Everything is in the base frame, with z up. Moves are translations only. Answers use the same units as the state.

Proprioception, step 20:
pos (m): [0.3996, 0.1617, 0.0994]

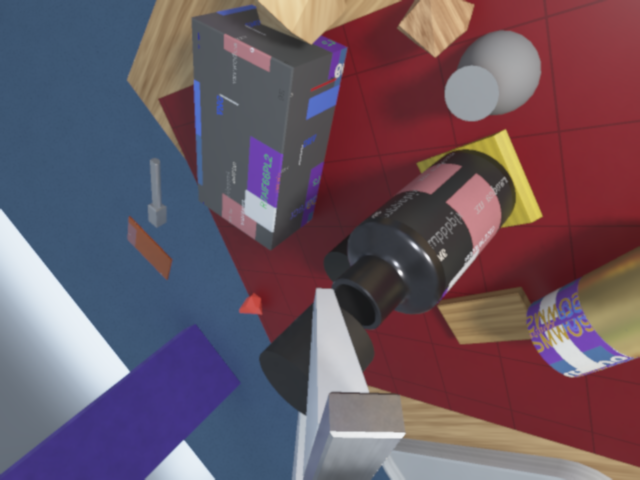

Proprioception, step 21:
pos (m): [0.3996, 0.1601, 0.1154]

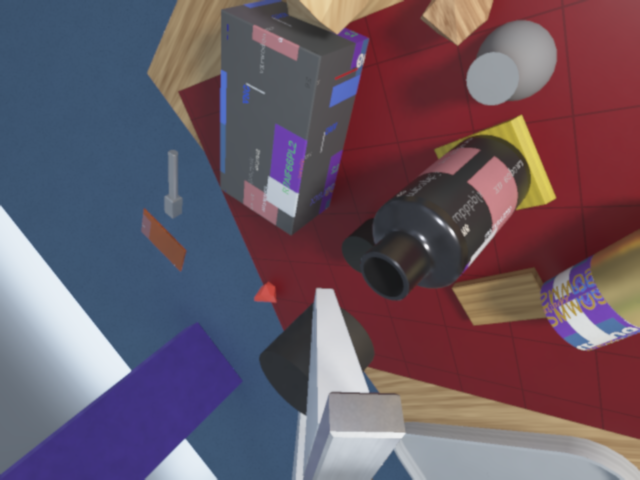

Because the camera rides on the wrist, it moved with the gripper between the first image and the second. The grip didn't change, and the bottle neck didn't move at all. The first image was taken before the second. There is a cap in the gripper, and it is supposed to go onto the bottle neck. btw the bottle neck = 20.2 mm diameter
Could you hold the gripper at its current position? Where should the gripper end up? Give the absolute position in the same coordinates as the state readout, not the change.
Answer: [0.3996, 0.1601, 0.1154]
